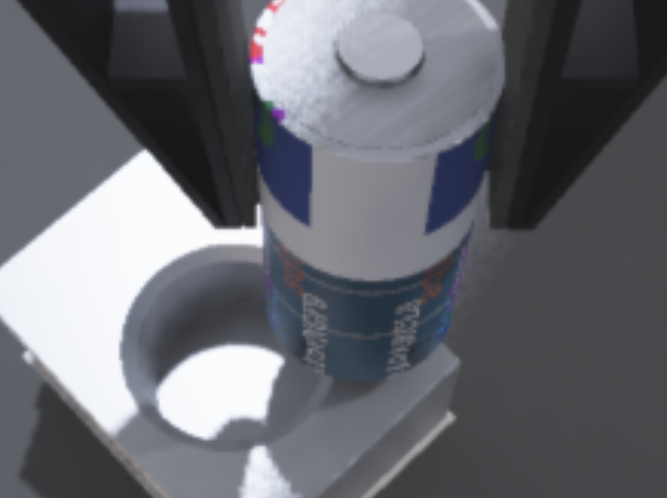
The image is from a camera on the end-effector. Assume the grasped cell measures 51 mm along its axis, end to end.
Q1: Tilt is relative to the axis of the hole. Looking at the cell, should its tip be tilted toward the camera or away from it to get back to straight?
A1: away
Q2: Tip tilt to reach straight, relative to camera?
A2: 9° away from the camera.
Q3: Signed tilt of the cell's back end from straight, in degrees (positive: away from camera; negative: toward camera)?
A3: +9°
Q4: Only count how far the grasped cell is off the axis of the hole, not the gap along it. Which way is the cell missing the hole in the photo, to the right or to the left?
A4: It's missing it to the right.
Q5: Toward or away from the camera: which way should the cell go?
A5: Toward the camera
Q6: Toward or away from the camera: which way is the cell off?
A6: Away from the camera
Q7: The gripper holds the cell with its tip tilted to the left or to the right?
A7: The tip is tilted to the left.
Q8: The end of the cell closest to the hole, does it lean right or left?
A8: It leans left.
